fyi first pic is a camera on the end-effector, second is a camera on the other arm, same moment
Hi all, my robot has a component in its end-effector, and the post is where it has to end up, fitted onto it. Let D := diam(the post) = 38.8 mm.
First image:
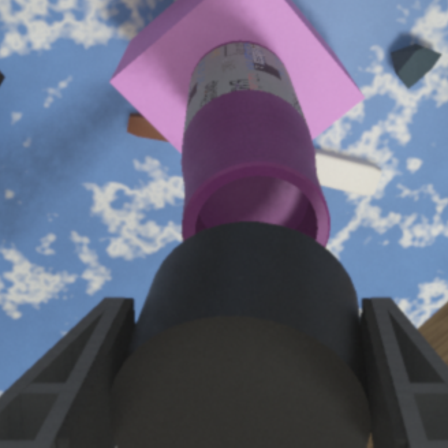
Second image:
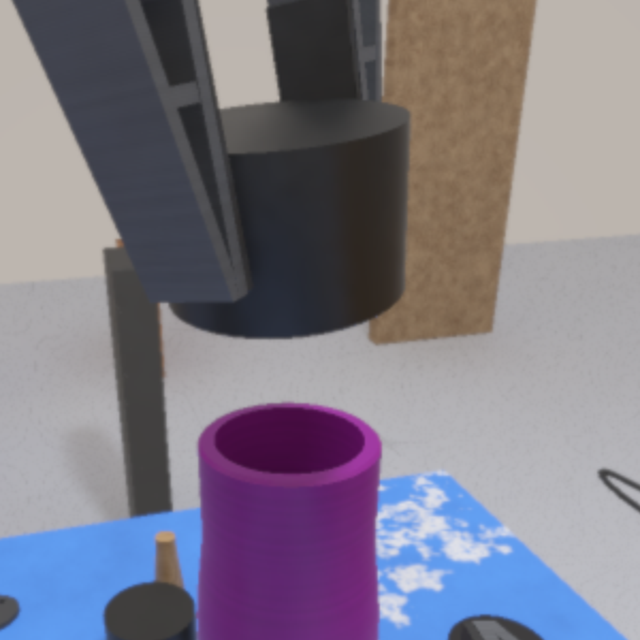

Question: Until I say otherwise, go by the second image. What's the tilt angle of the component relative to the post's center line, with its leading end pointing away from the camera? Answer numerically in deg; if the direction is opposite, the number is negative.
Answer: 7
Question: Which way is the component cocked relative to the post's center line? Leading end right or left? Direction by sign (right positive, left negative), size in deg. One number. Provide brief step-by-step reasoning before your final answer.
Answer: Leading end at [284, 288]
20 mm back along its center line: [278, 180]
If it were straight, that would be at [285, 177]
The difference has a component of 6.9 px left
At about 5.7 px/mm, that's 6.9 / 5.7 = 1.2 mm
Its rear end leans asin(1.2 / 20) = 3° that way, so its leading end points right
Answer: 3
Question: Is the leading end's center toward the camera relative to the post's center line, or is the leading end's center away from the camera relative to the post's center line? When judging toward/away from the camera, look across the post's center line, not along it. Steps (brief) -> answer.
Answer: The second image: leading end at [284, 288], post at [288, 437]
The first image: leading end at [253, 312], post at [257, 231]
Let g be the gap along the axis, d the offset away from the second image's camera, and s the offset to the right in the second image
s ≈ -1.1 mm
In the second image it looks 28.1 mm out along the axis: 0.9 g + 0.44 d = 28.1
In the first image it looks -2.7 mm across the axis (right is positive): 0.91 d + 0.41 s = -2.7
Solving: g = 32.4 mm, d = -2.5 mm
Answer: toward
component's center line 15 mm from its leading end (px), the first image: [246, 363]
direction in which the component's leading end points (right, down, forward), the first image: [0.04, -0.36, 0.93]
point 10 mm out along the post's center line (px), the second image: [289, 393]
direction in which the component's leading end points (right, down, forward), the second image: [0.09, 0.84, 0.53]
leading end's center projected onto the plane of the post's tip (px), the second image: [283, 442]
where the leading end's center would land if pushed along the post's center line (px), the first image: [246, 232]
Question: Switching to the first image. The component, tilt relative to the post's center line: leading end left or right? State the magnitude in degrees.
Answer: 8° right
